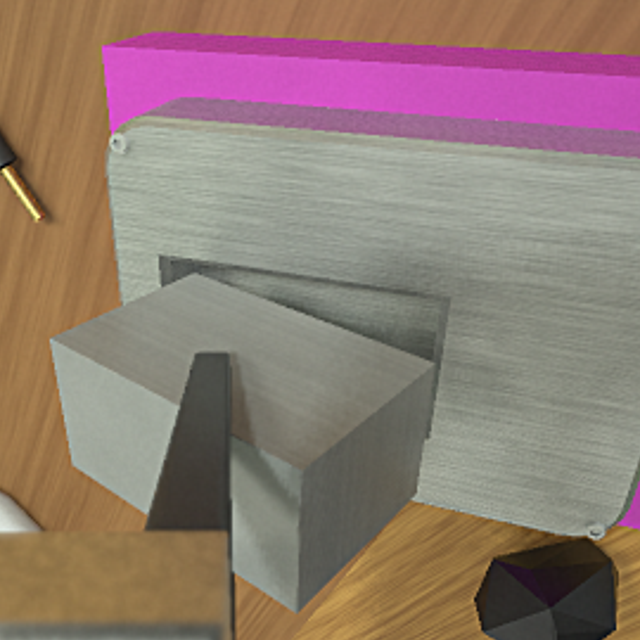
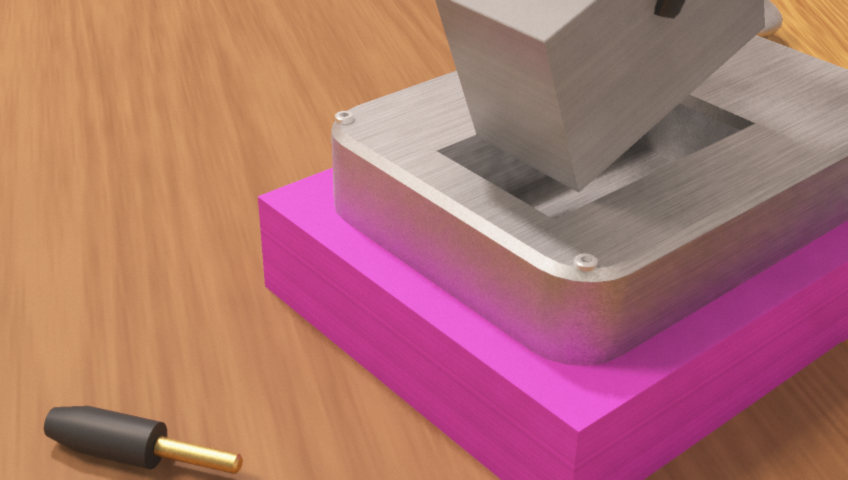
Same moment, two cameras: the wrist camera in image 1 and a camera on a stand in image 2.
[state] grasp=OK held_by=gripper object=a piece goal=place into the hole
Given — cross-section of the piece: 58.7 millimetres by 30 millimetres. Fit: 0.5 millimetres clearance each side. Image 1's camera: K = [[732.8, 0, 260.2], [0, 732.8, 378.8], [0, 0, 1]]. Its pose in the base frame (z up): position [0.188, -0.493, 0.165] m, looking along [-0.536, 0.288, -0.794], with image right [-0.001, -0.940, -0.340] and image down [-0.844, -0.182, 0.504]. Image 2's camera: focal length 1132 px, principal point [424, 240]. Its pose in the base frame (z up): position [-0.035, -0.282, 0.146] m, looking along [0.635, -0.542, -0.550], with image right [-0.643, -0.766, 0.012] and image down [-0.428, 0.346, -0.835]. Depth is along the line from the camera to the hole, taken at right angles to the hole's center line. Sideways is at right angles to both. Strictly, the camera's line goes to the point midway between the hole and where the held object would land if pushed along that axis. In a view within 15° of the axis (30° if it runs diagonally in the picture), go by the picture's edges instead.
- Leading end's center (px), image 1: [300, 377]
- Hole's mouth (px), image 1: [293, 347]
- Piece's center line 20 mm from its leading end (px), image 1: [235, 420]
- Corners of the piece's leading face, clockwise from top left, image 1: [195, 272], [436, 362], [416, 493], [201, 387]
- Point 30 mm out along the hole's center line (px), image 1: [245, 421]
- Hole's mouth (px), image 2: [599, 136]
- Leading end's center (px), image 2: [620, 82]
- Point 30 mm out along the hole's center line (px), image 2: [614, 5]
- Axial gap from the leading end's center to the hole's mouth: 11.4 mm
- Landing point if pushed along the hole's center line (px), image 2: [615, 129]
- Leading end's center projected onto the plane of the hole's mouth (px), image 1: [315, 351]
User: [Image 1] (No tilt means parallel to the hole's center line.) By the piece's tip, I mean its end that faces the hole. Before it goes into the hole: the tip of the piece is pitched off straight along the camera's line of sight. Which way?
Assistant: Toward the lens
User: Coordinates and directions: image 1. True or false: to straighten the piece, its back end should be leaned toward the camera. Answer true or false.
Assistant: true
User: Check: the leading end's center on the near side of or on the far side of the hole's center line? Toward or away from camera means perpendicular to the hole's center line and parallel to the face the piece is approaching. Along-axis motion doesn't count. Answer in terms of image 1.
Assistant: Near side
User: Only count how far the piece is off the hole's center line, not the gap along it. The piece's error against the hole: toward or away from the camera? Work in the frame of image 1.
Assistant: Toward
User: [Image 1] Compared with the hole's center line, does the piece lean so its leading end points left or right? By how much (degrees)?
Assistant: Right, 18°
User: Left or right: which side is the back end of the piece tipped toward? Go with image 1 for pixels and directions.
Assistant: Left
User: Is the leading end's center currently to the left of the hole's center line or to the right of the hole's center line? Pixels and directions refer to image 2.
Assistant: Right
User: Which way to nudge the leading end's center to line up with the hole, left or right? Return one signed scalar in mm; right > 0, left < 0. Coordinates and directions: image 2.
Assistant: -3.2
